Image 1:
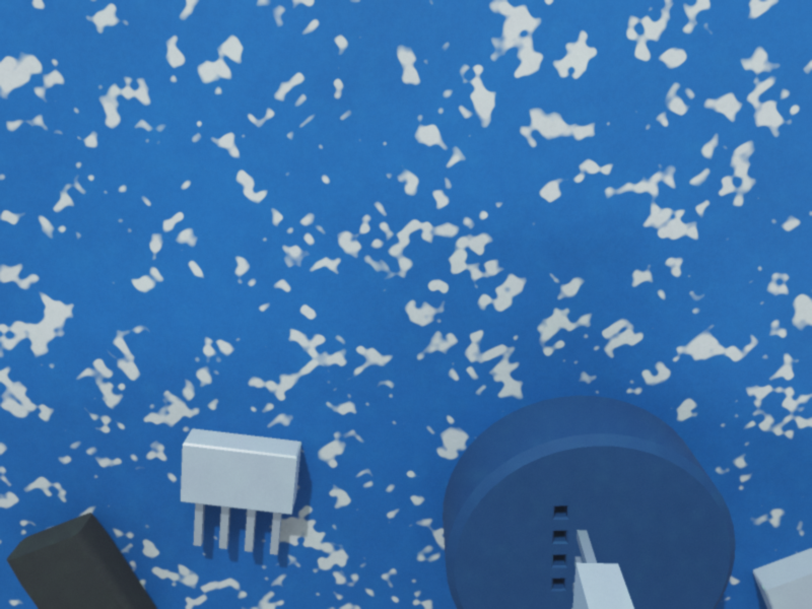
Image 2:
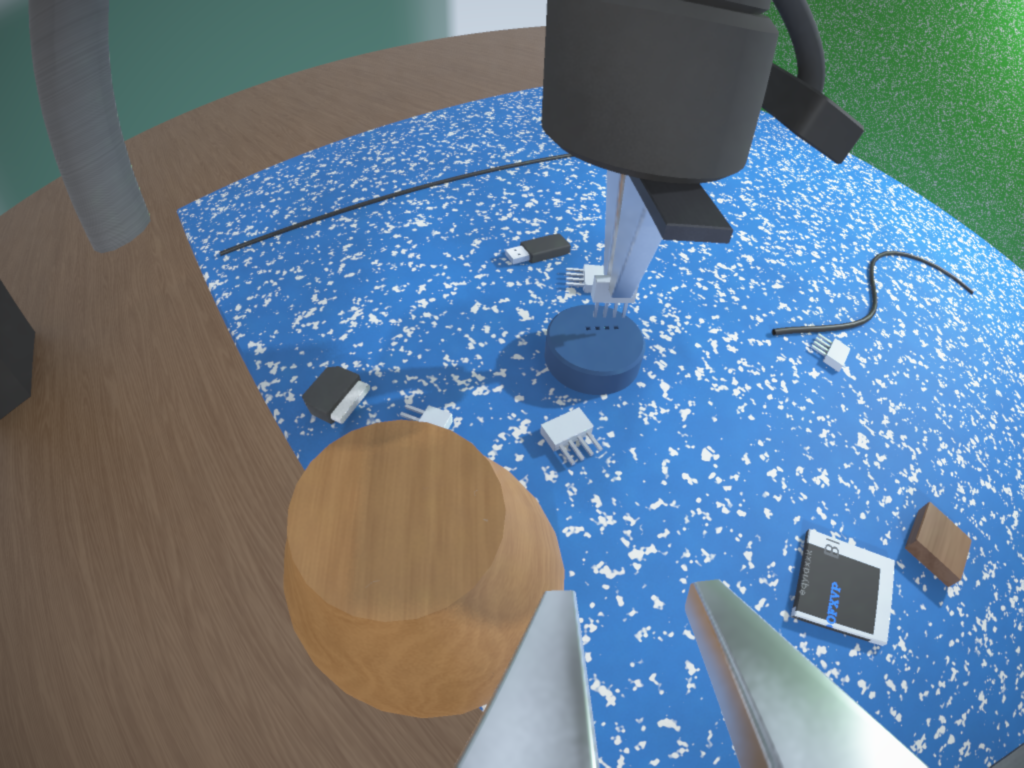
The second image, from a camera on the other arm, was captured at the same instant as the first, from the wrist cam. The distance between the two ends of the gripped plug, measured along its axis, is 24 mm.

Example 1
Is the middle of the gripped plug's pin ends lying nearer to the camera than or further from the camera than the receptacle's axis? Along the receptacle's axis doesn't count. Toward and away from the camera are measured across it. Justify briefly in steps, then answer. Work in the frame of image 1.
Image 1: leading end at [578, 573], receptacle at [560, 549]
Image 2: leading end at [609, 316], receptacle at [602, 327]
Let g be the gap along the axis, d the offset away from image 1's camera, and s the offset to the right in image 1
s ≈ 1.8 mm
In image 1 it looks 4.4 mm out along the axis: 0.62 g + 0.78 d - 0.01 s = 4.4
In image 2 it looks 6.4 mm out along the axis: 0.74 g - 0.39 d - 0.54 s = 6.4
Solving: g = 9.1 mm, d = -1.6 mm
=> nearer

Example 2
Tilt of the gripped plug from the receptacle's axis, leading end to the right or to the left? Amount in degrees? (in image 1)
2° right

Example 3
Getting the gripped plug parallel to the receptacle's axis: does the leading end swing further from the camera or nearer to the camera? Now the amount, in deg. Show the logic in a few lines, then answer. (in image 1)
If it were straight, the gripped plug would be seen about 40° from end-on
It's seen about 39° from end-on
Its back end leans 40 - 39 = 1° nearer to the camera, so its leading end points further from the camera
=> 1° nearer
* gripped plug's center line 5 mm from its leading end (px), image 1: [584, 594]
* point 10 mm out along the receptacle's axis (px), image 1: [571, 587]
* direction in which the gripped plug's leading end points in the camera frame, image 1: [0.04, -0.30, 0.95]
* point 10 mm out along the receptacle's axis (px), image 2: [604, 313]
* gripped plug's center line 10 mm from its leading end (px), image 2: [612, 301]
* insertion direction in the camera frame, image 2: [-0.02, 0.64, 0.77]
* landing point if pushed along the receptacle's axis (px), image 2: [606, 329]
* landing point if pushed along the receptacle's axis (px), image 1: [567, 539]
